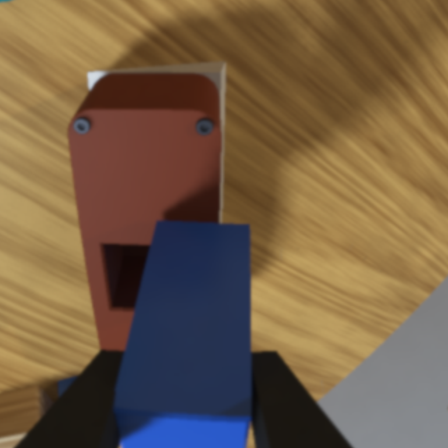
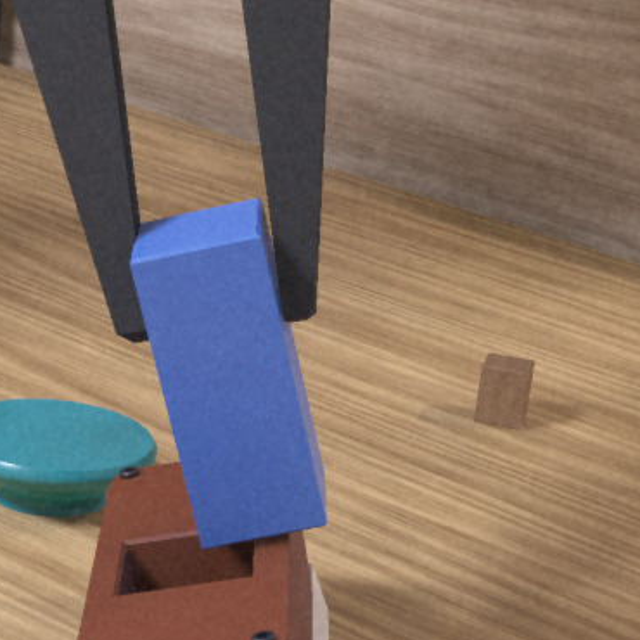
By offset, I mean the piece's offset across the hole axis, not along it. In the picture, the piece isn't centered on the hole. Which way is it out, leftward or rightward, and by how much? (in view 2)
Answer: Rightward, 21.0 mm

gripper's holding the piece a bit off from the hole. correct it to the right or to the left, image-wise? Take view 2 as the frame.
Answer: to the left

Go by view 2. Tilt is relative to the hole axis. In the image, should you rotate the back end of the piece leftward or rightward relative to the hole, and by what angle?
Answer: Rightward, 3°

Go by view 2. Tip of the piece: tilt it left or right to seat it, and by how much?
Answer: Left by 3°

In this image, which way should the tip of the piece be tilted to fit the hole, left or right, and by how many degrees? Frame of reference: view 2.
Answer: Left, 3 degrees

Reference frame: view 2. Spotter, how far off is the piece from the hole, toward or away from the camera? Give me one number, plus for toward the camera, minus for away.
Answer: -12.6 mm

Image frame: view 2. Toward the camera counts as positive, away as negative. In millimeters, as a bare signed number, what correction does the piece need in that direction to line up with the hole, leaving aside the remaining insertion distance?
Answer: 12.6

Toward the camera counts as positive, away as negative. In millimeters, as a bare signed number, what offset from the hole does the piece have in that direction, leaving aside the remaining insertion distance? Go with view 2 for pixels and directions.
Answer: -12.6
